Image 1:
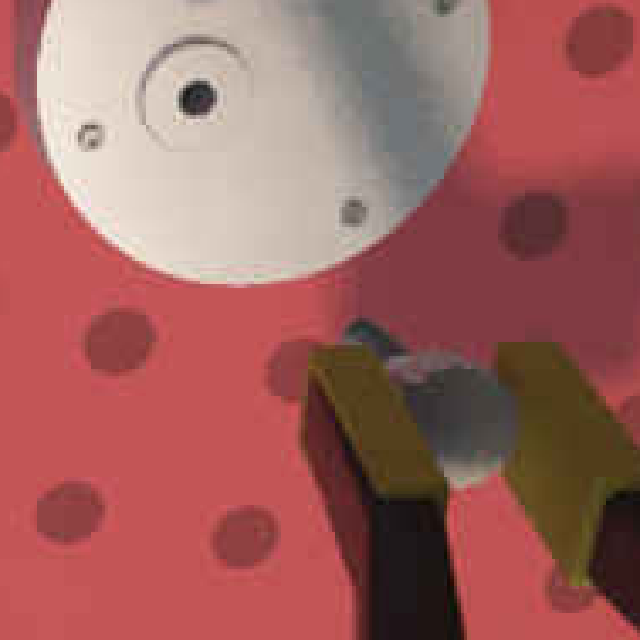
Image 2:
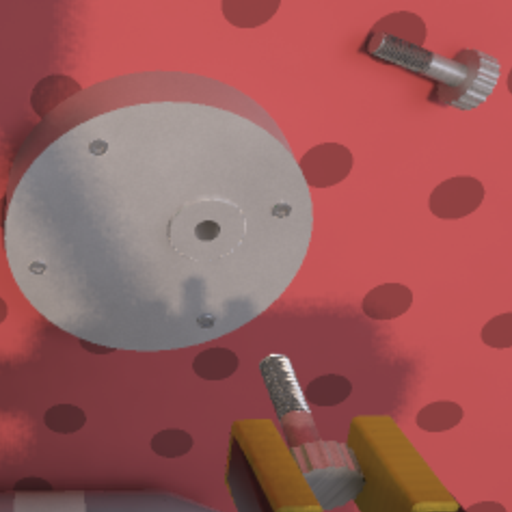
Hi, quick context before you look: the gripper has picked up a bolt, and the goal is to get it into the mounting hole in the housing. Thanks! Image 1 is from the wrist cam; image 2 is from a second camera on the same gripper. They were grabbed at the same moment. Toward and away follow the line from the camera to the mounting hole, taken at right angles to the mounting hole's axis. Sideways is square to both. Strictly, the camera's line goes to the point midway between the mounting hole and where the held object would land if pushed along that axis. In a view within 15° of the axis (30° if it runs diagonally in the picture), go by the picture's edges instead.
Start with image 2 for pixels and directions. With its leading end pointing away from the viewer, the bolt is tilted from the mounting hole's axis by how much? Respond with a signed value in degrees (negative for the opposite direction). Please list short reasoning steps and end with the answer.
Leading end at [273, 362]
20 mm back along its center line: [306, 447]
If it were straight, that would be at [298, 438]
The difference has a component of 12.2 px away from the viewer
At about 3.85 px/mm, that's 12.2 / 3.85 = 3.2 mm
Its back end leans asin(3.2 / 20) = 9° that way, so its leading end points toward the viewer
=> -9
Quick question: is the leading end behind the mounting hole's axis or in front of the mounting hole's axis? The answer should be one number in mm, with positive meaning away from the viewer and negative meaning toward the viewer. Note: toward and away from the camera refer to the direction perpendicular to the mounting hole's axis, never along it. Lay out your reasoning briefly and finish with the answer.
Image 2: leading end at [273, 362], mounting hole at [207, 230]
Image 1: leading end at [362, 339], mounting hole at [197, 98]
Let g be the gap along the axis, d the offset away from image 2's camera, and s the offset to the right in image 2
s ≈ 5.4 mm
In image 2 it looks 28.5 mm out along the axis: 0.58 g + 0.81 d - 0.01 s = 28.5
In image 1 it looks 35.9 mm out along the axis: 0.45 g - 0.8 d - 0.4 s = 35.9
Solving: g = 64.8 mm, d = -11.1 mm
=> -11.1
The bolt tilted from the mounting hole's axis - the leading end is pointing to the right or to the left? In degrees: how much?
Left, 3°
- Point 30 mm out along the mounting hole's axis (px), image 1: [266, 157]
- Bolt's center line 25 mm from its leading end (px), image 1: [443, 414]
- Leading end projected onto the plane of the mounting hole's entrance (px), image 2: [217, 190]
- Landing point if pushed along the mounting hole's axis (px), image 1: [190, 168]
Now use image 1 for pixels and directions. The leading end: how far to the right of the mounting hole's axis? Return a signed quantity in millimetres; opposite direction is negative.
-0.5
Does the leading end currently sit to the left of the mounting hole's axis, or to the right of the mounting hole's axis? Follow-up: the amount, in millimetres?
Left, 0.5 mm
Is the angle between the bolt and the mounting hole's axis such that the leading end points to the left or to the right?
Right
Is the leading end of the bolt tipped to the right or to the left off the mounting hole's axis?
Right
